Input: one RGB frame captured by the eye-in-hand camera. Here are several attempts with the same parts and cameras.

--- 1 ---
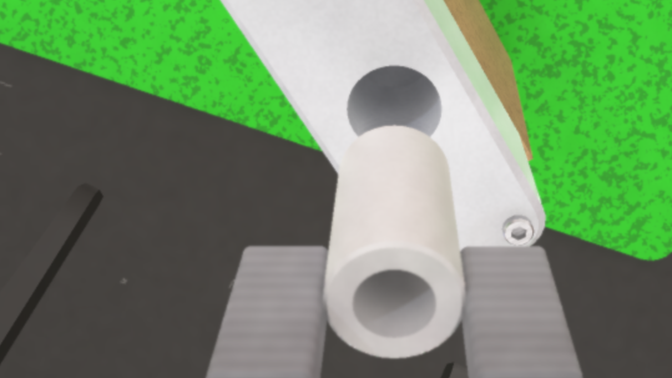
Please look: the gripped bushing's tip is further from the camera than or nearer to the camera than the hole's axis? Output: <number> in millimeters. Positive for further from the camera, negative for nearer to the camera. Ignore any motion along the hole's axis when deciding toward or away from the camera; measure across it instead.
0
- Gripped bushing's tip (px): [394, 175]
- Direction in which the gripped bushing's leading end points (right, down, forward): [0.00, -0.39, 0.92]

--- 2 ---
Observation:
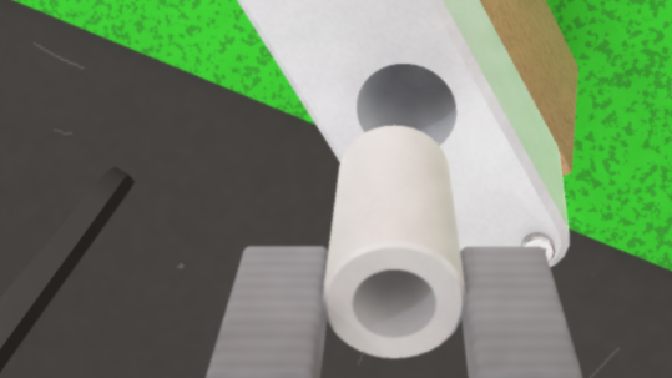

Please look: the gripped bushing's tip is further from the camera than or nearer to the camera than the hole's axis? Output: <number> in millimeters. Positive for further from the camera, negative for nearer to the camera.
3
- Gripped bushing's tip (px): [394, 175]
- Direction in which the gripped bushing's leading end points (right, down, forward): [0.00, -0.39, 0.92]

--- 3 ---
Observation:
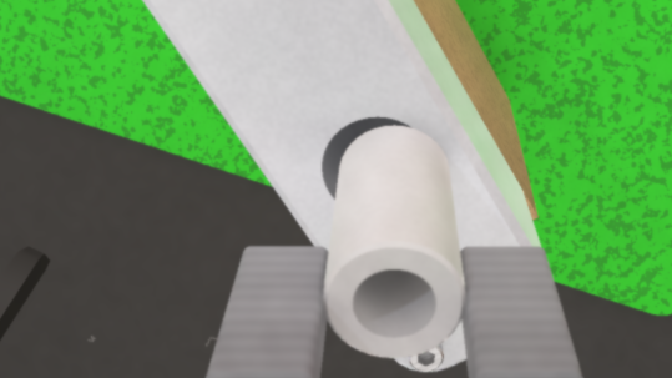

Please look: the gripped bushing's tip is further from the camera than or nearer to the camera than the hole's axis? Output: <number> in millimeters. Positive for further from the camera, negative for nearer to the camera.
1
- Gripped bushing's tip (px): [394, 175]
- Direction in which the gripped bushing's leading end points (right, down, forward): [0.00, -0.39, 0.92]

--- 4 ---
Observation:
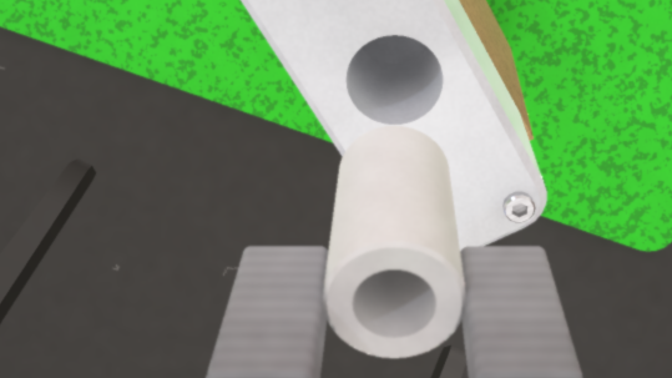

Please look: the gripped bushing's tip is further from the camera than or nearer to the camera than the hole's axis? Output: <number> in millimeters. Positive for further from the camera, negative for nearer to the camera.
5
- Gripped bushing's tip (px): [394, 175]
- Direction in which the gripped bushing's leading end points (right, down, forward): [0.00, -0.39, 0.92]

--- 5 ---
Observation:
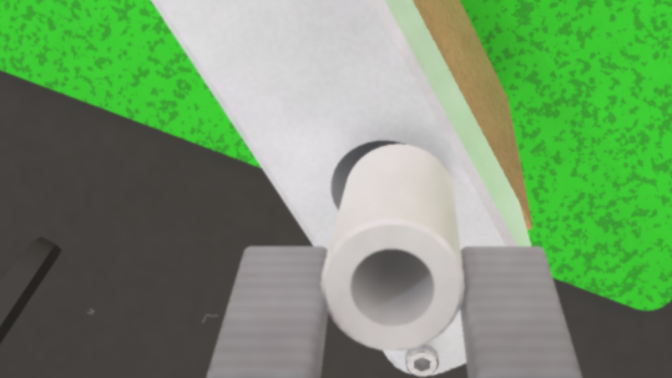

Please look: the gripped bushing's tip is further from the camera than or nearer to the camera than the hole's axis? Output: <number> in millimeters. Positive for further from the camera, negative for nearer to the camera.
-1
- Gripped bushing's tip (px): [399, 196]
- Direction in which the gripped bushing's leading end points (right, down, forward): [0.03, -0.22, 0.98]

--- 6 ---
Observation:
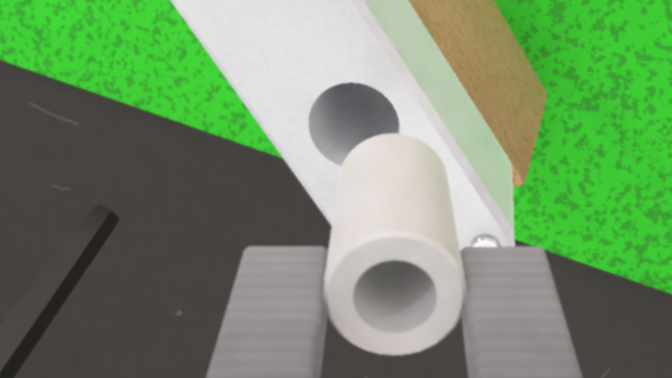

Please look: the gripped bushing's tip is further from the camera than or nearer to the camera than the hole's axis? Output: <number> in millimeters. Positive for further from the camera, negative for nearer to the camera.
-4
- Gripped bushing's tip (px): [392, 184]
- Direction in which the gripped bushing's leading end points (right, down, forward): [-0.01, -0.32, 0.95]

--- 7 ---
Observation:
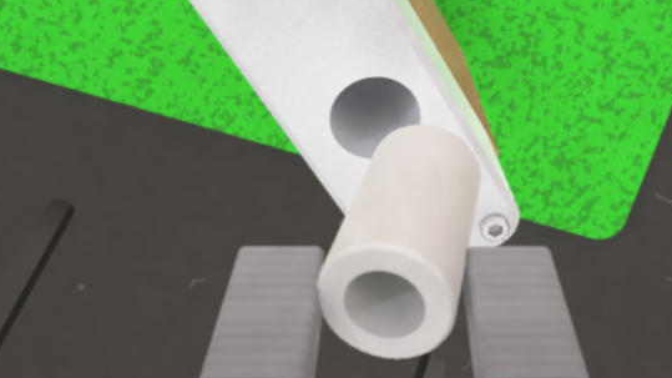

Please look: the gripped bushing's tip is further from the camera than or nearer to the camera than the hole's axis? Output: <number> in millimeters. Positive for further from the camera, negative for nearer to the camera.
-3
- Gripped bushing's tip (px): [425, 174]
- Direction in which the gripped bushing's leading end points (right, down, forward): [0.19, -0.41, 0.89]

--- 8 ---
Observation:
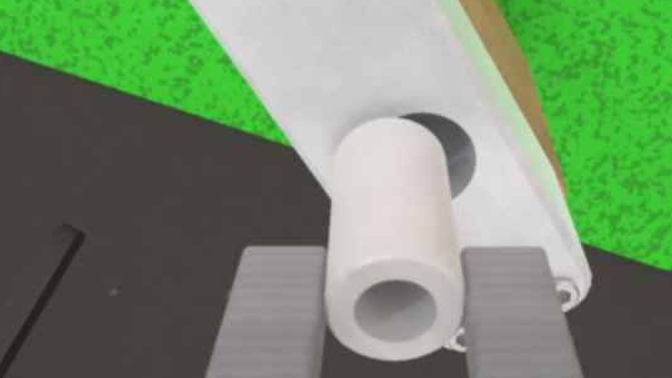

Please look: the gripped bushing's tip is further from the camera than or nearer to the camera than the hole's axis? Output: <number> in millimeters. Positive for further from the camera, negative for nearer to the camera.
-1
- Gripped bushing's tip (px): [390, 165]
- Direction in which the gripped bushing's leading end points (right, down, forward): [-0.02, -0.47, 0.88]
